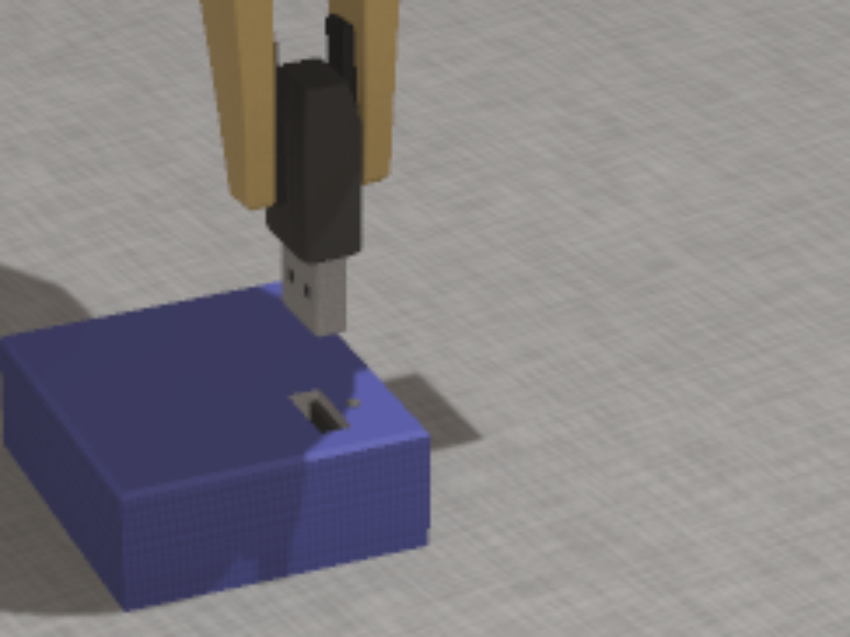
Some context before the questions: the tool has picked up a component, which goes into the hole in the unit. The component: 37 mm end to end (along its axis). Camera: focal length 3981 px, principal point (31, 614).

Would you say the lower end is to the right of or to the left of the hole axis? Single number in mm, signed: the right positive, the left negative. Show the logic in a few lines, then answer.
Lower end at (313, 317), hole at (320, 411)
Gap along the axis ≈ 24.1 mm
Pushed straight in, it lands at (313, 466)
Its miss has a component of 6.3 px to the left
Scale that way ≈ 6.92 px/mm
Offset = 6.3 / 6.92 = 0.9 mm
Answer: -0.9
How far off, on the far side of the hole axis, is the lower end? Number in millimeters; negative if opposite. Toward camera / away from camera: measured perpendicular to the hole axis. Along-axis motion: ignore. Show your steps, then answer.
Lower end at (313, 317), hole at (320, 411)
Gap along the axis ≈ 24.1 mm
Pushed straight in, it lands at (313, 466)
Its miss has a component of 55.1 px nearer to the camera
Scale that way ≈ 3.4 px/mm
Offset = 55.1 / 3.4 = 16.2 mm
Answer: -16.2
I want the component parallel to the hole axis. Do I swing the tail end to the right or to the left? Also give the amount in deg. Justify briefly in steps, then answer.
Lower end at (313, 317)
30 mm back along its center line: (313, 121)
If it were straight, that would be at (313, 121)
The difference has a component of 0.0 px to the right
At about 7.37 px/mm, that's 0.0 / 7.37 = 0.0 mm
Its tail end leans asin(0.0 / 30) = 0° that way
Answer: 0°
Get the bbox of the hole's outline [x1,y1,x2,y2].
[288, 389, 352, 433]
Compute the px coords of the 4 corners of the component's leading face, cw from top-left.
(281, 302), (310, 295), (346, 331), (317, 338)
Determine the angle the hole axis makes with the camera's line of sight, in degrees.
61°
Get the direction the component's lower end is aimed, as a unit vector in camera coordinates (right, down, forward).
[0.04, 0.85, 0.53]
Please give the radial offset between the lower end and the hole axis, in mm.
16.2 mm
